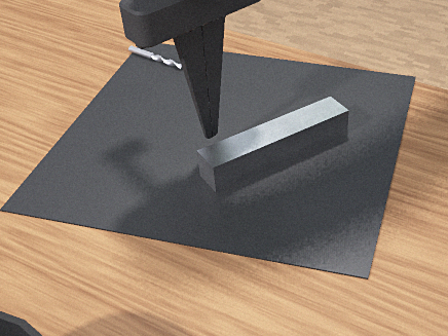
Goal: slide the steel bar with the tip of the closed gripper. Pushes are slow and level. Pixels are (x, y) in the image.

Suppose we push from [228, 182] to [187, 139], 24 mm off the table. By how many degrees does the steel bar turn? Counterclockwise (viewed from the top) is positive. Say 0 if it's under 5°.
-32
